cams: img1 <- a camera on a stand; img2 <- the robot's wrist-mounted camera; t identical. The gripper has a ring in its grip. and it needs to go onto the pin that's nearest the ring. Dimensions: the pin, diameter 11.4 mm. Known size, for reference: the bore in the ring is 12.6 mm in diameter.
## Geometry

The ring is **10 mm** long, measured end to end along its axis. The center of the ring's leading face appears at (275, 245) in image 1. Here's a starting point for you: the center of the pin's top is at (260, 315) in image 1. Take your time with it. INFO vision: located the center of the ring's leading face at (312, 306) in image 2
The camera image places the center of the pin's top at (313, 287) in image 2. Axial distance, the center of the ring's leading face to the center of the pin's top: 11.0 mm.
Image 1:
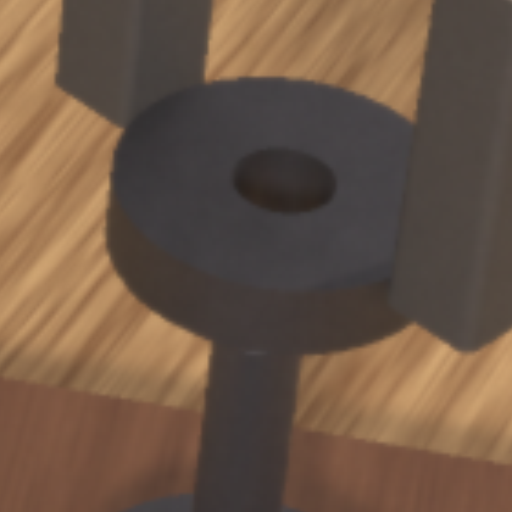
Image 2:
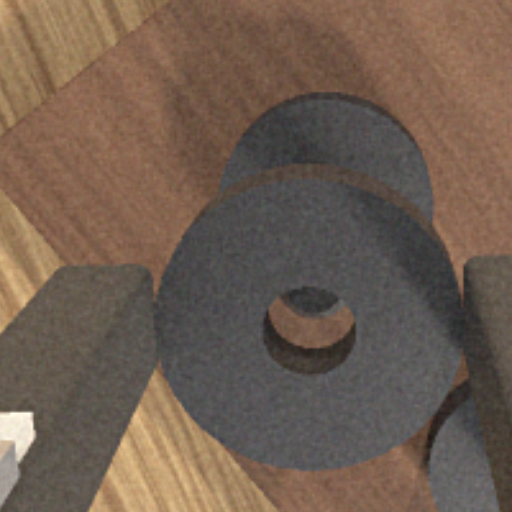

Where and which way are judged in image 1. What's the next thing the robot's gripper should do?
Shift the ring 0.7 mm left. Then push it straight on.
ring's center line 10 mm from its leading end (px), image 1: (284, 181)
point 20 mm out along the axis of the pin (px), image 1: (276, 188)
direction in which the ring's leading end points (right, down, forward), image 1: [-0.01, 0.79, 0.62]
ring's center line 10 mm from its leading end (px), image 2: (309, 331)
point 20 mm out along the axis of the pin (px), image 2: (306, 333)
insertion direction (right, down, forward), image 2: [0.01, -0.33, 0.94]
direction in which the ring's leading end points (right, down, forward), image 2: [0.01, -0.33, 0.94]
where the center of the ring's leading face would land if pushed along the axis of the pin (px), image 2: (316, 282)
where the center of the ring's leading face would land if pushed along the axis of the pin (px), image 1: (266, 314)
